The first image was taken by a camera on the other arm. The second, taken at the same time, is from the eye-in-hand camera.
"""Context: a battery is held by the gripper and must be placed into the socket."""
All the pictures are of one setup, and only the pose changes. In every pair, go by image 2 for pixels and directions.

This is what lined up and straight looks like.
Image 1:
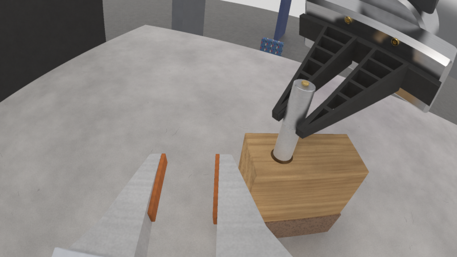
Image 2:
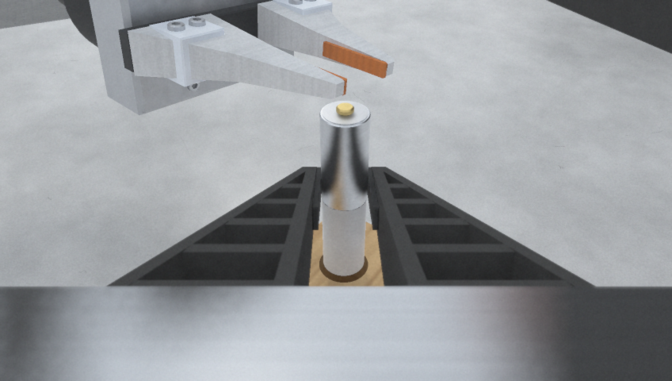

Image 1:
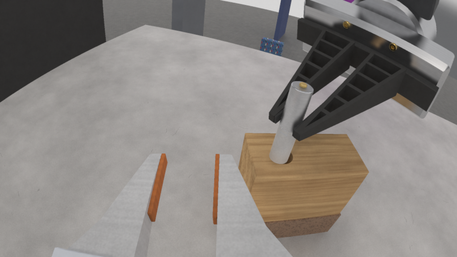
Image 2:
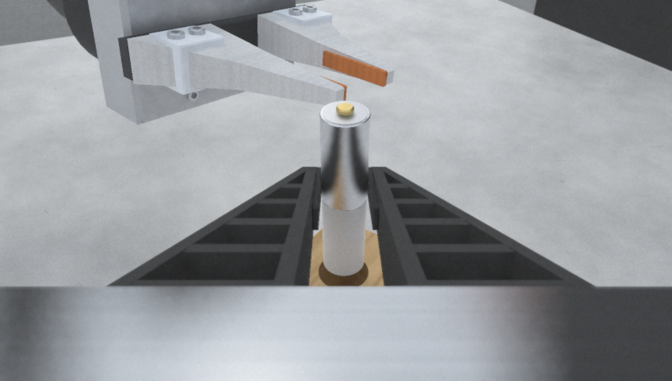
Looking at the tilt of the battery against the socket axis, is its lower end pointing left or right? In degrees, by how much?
0°
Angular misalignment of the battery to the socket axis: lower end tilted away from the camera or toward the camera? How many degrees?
Away, 2°
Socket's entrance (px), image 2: (343, 271)

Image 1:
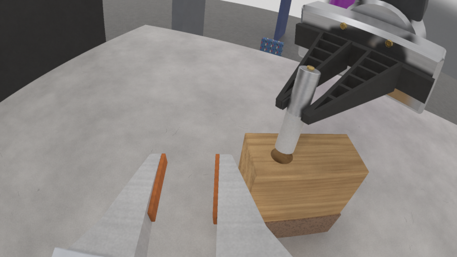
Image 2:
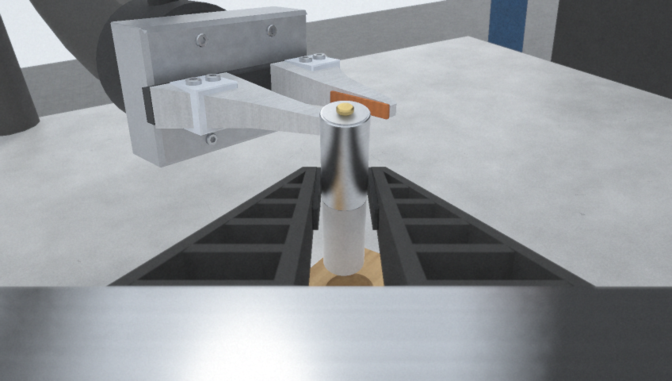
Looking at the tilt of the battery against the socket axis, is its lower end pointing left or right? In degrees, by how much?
Left, 3°
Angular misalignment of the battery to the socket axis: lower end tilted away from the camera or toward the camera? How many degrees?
Away, 9°
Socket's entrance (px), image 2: (349, 288)

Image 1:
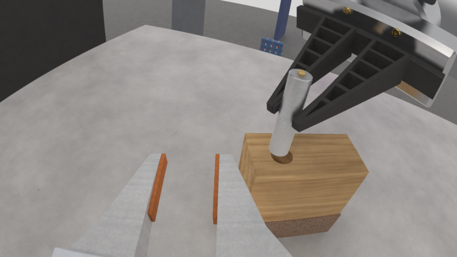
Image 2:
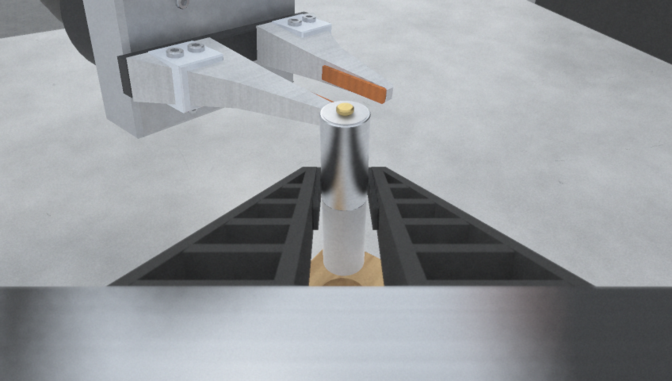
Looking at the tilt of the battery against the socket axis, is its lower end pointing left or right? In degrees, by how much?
0°
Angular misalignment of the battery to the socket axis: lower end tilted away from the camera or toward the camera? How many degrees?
0°
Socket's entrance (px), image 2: (342, 296)
